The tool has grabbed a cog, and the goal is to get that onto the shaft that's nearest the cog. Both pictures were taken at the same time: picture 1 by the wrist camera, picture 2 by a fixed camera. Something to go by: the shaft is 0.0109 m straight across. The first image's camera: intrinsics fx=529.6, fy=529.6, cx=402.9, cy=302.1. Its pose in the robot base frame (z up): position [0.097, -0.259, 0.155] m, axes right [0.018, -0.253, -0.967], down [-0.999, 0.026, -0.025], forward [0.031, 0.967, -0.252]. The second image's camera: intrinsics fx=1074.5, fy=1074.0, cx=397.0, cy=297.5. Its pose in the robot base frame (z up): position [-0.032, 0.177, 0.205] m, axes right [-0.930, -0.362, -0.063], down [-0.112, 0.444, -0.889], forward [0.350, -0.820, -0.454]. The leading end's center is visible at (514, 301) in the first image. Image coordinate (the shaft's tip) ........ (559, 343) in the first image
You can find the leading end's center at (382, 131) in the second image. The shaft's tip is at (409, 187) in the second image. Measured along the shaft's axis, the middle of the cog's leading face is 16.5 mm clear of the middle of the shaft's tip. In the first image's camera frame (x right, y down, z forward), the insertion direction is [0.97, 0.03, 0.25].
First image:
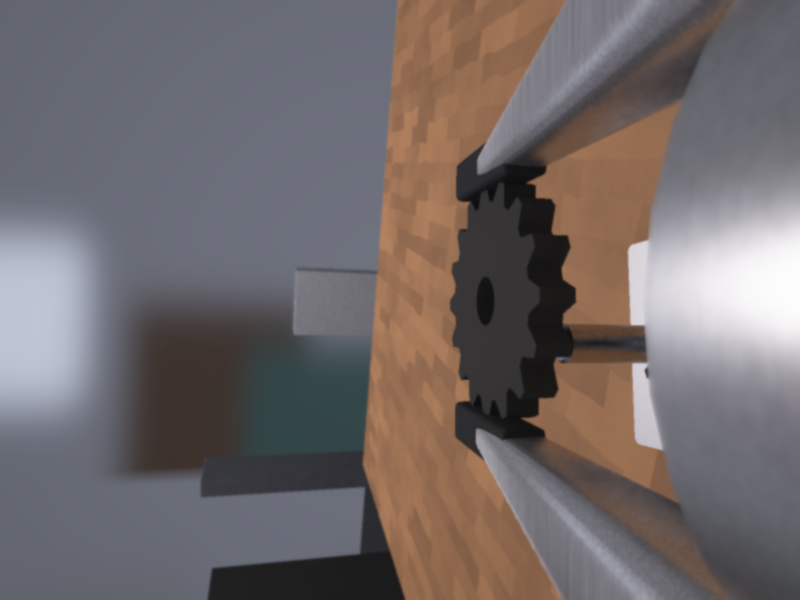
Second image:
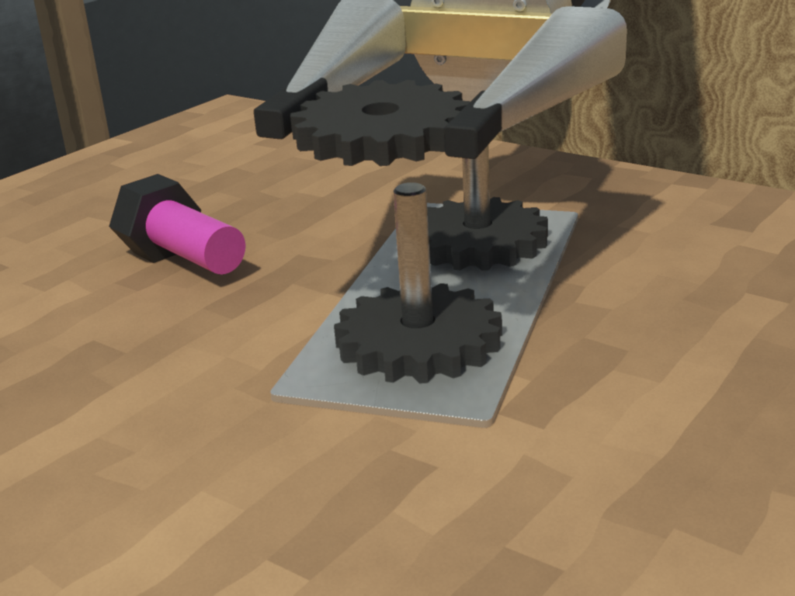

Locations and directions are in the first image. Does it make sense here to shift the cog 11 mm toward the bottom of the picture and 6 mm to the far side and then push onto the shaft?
No. Tilt the cog's back end 2° to the near side, pivoting on its leading end. Then make that move, and slide it straight on.

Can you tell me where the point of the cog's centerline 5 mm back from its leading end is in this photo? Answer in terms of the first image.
(496, 301)

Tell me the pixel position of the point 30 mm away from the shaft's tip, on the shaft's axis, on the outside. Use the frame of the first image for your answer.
(455, 342)

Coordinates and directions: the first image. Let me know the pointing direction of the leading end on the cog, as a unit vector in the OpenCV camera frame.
[0.98, 0.00, 0.21]

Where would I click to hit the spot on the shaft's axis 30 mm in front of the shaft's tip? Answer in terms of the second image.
(404, 98)

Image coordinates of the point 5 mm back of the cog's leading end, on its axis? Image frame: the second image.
(381, 117)

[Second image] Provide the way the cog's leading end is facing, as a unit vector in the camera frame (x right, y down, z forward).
[0.06, 0.87, 0.49]

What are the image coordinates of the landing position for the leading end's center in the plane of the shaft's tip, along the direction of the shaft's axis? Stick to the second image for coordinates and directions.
(385, 178)

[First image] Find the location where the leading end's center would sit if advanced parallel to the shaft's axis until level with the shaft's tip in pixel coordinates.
(572, 302)
